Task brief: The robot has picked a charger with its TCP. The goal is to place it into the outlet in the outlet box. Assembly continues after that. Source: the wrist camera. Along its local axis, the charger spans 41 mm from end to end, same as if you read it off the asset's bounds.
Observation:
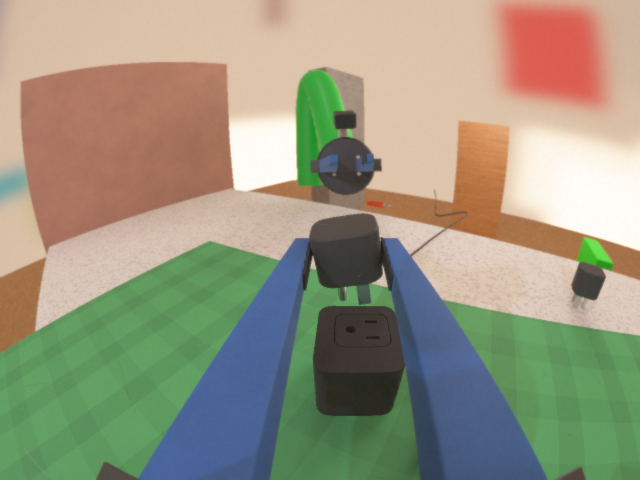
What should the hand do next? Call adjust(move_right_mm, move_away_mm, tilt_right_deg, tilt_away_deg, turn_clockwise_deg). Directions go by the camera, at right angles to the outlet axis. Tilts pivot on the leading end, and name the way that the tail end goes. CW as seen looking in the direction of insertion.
adjust(5.1, -10.1, 9, 3, 0)
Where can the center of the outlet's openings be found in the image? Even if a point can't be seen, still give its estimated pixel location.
(362, 329)
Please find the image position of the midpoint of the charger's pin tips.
(354, 297)
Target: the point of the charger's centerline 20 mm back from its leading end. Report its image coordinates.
(349, 265)
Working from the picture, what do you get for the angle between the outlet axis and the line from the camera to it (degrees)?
49
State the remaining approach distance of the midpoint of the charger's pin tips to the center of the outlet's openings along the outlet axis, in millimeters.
13.2 mm
